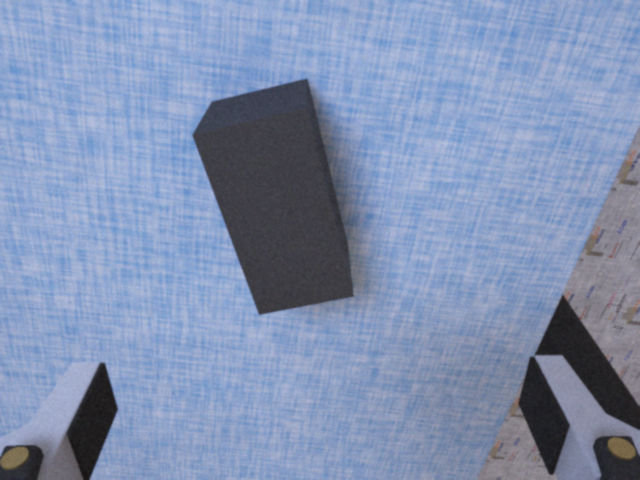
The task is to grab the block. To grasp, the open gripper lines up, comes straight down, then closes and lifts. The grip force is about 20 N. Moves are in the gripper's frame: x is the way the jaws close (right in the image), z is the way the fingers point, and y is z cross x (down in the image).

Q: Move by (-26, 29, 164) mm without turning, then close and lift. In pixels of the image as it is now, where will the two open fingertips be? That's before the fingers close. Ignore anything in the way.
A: (174, 196) and (358, 193)

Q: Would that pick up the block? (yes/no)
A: yes

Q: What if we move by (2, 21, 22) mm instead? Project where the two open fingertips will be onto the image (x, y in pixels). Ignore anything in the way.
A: (159, 382) and (491, 377)
